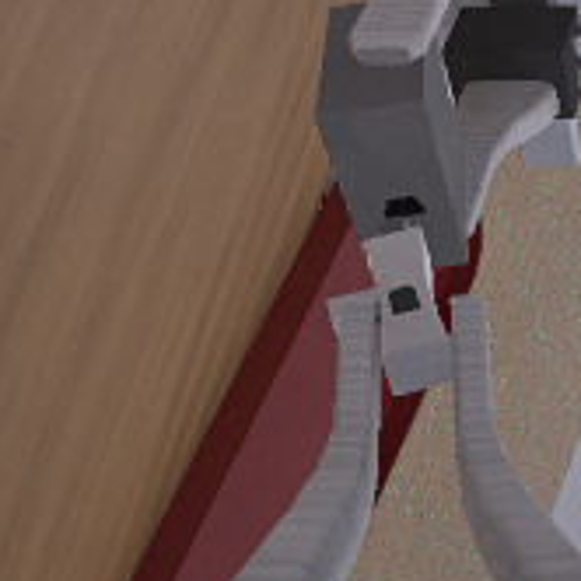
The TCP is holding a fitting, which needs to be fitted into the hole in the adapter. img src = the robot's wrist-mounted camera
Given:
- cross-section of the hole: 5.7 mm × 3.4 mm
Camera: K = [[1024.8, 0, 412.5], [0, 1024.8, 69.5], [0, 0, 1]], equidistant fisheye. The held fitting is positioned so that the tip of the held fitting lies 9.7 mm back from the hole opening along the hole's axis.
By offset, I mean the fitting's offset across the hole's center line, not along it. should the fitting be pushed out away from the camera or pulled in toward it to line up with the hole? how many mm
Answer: pushed out away from the camera, 5.3 mm
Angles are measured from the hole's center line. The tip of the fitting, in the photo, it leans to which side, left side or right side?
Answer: left
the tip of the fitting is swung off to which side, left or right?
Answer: left
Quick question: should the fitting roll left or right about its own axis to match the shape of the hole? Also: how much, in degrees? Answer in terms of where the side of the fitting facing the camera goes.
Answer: Unclear from this view: somewhere between 25° left and 6° right. I'd look again from closer, or from another side.
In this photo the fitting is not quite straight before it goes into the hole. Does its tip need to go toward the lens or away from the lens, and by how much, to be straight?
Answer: Toward the lens, 11°
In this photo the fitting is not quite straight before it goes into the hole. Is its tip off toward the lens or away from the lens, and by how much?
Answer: Away from the lens, 11°
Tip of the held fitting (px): (391, 227)
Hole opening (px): (403, 207)
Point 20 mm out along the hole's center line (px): (400, 312)
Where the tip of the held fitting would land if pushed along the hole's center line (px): (393, 179)
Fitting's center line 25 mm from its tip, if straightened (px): (386, 377)
